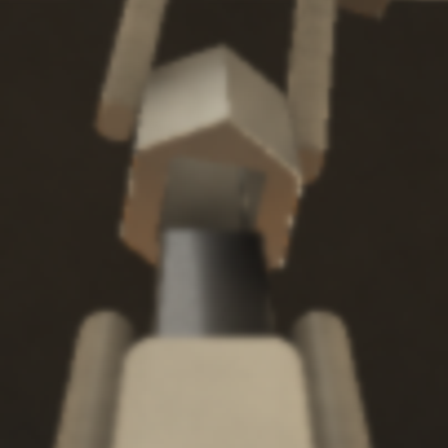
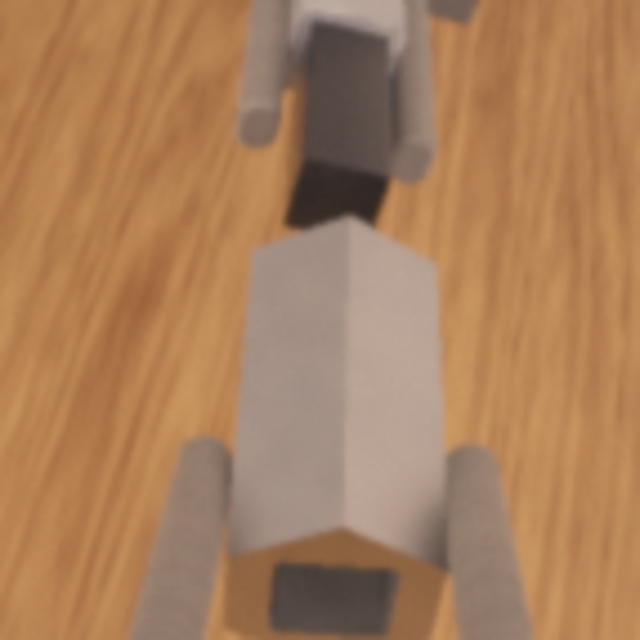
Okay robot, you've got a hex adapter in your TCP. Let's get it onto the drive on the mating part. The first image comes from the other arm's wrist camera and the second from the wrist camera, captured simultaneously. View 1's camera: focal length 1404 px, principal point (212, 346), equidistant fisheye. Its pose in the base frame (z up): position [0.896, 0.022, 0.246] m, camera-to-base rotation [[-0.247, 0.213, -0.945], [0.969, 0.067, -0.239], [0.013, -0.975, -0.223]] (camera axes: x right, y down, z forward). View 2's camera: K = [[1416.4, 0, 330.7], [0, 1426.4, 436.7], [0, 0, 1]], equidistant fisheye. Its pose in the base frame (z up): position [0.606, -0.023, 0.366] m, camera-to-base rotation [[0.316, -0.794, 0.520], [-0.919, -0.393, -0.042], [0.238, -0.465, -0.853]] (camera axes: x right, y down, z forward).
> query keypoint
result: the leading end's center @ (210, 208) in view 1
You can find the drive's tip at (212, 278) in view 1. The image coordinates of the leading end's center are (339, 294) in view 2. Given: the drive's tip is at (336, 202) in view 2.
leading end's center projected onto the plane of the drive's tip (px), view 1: (210, 263)
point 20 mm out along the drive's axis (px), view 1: (212, 222)
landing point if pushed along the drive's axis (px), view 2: (342, 192)
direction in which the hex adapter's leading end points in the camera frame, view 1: [0.01, 0.41, -0.91]

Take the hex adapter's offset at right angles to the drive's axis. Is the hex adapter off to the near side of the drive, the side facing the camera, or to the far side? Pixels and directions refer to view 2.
near

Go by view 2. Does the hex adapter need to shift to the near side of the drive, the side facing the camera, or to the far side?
far
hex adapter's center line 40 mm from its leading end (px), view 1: (209, 129)

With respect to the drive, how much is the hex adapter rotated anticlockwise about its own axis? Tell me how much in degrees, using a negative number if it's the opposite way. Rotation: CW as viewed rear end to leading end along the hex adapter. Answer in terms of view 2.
10.3

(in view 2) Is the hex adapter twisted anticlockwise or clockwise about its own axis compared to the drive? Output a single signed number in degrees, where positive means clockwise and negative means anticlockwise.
-10.3
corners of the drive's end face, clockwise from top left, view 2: (303, 156), (394, 177), (368, 246), (280, 226)
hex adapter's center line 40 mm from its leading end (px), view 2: (333, 552)
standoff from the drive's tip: 20 mm
